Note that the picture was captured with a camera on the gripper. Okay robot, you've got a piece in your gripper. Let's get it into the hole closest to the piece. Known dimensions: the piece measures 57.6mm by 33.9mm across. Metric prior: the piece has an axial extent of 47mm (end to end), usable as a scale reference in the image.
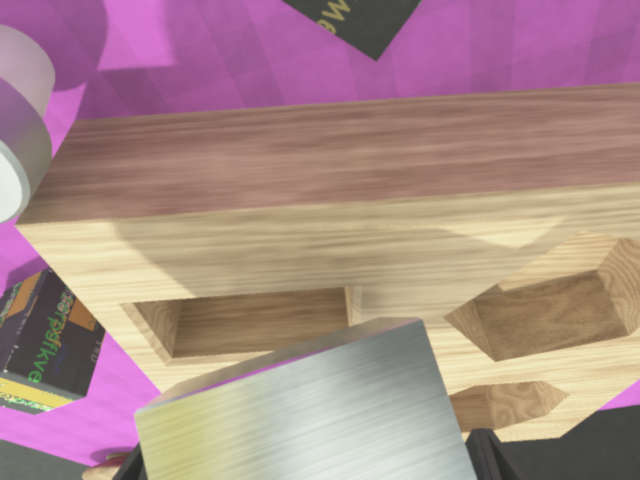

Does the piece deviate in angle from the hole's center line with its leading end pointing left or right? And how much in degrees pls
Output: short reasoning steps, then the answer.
Leading end at (283,353)
20 mm back along its center line: (308,440)
If it were straight, that would be at (283,446)
The difference has a component of 28.0 px right
At about 4.68 px/mm, that's 28.0 / 4.68 = 6.0 mm
Its rear end leans asin(6.0 / 20) = 17° that way, so its leading end points left
Final answer: Left, 17 degrees
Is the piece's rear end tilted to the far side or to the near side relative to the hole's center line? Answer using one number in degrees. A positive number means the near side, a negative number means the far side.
-30
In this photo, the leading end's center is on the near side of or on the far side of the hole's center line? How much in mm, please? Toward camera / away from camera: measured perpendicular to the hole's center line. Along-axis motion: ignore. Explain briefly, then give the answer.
Leading end at (283,353), hole at (252,331)
Gap along the axis ≈ 16.9 mm
Pushed straight in, it lands at (283,292)
Its miss has a component of 38.6 px to the near side
Scale that way ≈ 1.89 px/mm
Offset = 38.6 / 1.89 = 20.4 mm
Final answer: Near side, 20.4 mm
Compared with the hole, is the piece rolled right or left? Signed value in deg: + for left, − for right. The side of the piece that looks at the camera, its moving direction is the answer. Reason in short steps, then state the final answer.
Across its leading end, its midline runs from (161,393) to (395,317)
Matched to the hole, that would run from (163,392) to (396,317)
So it's rolled about 2° right
Final answer: -2
